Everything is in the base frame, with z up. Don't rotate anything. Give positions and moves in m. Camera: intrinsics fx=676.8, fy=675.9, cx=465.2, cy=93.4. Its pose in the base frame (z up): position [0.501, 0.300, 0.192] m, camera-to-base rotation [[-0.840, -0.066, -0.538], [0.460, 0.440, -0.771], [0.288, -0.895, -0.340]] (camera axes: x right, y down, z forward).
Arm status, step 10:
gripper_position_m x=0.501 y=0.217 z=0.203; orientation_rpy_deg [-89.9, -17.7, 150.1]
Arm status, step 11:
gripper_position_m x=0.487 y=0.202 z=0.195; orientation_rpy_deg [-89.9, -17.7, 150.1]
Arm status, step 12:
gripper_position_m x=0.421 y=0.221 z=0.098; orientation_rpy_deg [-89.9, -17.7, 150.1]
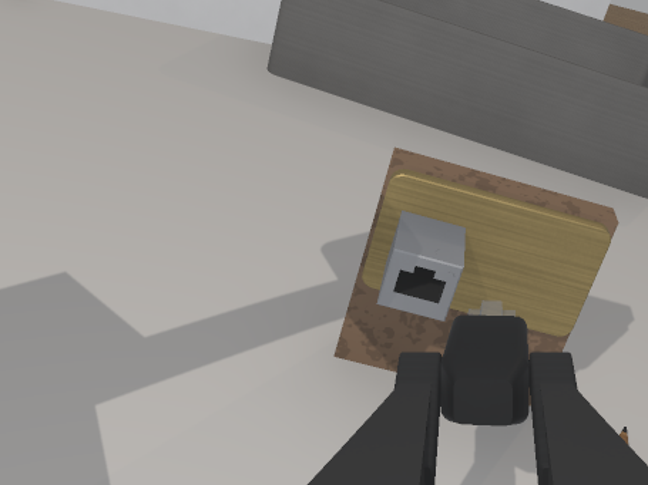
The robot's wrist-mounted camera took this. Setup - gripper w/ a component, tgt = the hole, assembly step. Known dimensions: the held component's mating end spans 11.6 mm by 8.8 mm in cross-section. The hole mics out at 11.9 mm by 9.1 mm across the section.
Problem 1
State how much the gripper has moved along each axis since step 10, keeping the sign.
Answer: x=-0.080 y=0.004 z=-0.105
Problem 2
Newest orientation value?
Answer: [-89.9, -17.7, 150.1]
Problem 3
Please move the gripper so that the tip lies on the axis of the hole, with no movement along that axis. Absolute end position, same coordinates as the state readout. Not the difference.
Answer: x=0.438 y=0.211 z=0.101
